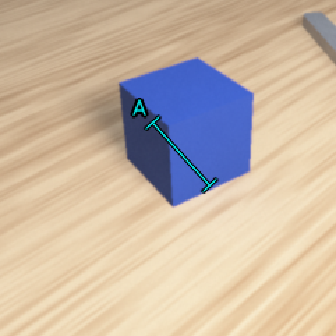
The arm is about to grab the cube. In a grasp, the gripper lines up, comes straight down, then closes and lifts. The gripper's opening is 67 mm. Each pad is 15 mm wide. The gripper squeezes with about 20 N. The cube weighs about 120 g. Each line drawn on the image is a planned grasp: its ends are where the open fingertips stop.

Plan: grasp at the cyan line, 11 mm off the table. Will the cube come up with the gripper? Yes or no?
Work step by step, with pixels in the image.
Open fingertips: [152, 122] and [209, 185]
Way in: clear.
The fingers overlap it by 39 mm from their tips.
Width at the pads: 51 mm
Once gripped, the pads press on it about 5° from head-on.
Weight: about 120 g
Center of mass: [185, 128], 5 mm horizontally from the middle of where it's gripped
The pads can hold that.
Answer: Yes
